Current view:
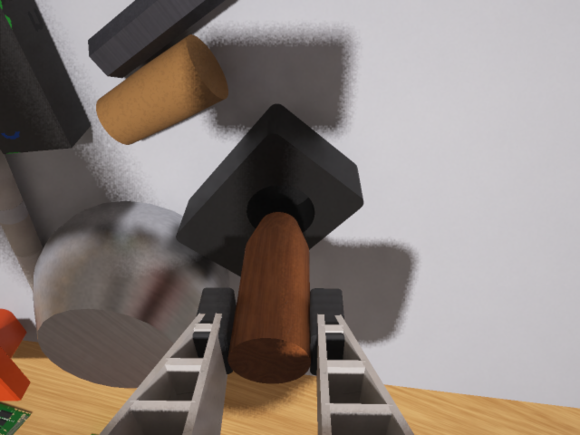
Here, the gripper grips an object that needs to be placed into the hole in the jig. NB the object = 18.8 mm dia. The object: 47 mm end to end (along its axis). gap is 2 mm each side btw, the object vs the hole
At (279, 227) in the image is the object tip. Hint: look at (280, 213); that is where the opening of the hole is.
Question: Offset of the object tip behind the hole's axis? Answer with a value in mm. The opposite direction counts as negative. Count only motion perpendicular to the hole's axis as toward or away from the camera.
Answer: -1.6
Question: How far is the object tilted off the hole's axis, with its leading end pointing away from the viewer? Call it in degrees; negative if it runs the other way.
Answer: 0
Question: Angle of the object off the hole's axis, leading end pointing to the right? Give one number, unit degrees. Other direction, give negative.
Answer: 0
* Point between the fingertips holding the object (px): (273, 307)
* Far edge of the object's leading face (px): (278, 241)
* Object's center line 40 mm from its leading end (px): (271, 336)
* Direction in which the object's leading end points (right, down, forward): [0.03, -0.63, 0.77]
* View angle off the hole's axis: 39°
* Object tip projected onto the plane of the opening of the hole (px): (280, 209)
